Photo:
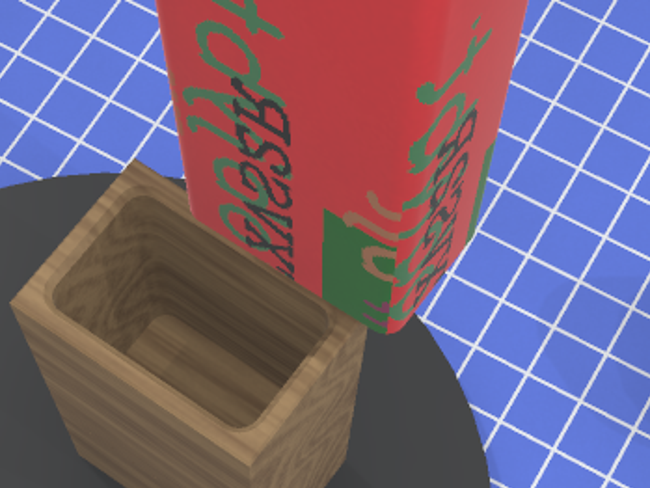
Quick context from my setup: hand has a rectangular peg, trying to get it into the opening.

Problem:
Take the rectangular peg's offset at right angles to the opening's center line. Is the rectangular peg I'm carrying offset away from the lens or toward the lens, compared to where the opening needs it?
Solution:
It's offset away from the lens.

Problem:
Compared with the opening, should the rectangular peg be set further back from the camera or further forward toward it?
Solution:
Further forward

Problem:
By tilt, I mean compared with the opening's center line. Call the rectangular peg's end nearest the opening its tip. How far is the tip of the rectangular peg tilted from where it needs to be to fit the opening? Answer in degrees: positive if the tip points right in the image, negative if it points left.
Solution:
+1.8°

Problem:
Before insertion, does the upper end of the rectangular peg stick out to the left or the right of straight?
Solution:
left

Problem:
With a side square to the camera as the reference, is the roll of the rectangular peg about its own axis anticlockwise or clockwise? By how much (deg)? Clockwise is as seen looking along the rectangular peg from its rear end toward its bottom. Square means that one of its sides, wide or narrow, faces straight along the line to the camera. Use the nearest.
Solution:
Clockwise, 34.1°

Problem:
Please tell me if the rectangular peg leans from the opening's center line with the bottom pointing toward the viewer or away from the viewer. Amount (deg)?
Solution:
Toward, 2.3°

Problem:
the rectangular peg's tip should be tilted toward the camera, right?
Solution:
no
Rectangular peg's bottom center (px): (331, 216)
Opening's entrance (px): (189, 304)
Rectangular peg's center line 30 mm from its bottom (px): (335, 52)
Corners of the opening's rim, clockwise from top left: (138, 184), (337, 313), (244, 433), (42, 296)
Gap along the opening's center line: 7 mm
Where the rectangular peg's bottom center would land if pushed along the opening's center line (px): (328, 245)
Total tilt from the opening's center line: 2.9°
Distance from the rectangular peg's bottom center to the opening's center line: 21 mm
